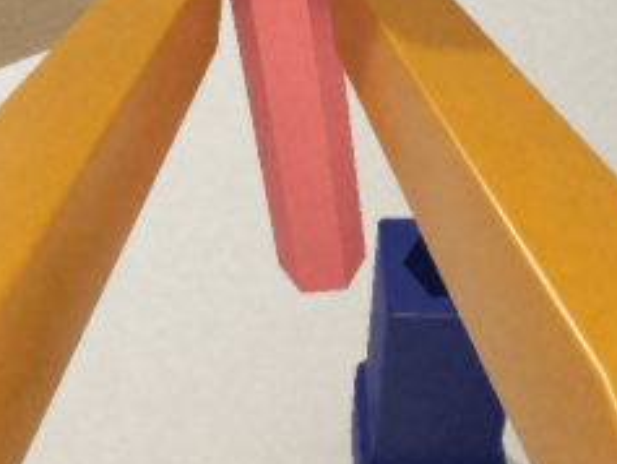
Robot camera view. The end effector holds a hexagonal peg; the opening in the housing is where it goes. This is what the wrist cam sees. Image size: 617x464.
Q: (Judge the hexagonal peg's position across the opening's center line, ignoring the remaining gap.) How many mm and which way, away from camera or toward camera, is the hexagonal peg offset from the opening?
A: 9.9 mm toward the camera.
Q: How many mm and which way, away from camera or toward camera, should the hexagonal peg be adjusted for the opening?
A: 9.9 mm away from the camera.
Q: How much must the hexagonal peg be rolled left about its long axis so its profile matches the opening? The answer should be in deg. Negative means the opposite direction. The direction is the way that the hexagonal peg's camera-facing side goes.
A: 1
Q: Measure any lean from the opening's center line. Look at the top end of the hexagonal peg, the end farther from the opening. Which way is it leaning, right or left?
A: Left
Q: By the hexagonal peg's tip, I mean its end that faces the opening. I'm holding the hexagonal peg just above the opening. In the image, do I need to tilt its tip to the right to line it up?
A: No
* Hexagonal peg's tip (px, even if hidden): (322, 263)
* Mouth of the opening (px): (449, 263)
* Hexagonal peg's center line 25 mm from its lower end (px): (305, 147)
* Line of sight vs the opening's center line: 42°
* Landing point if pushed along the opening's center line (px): (321, 292)
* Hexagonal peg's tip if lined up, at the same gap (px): (453, 234)
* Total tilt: 8°
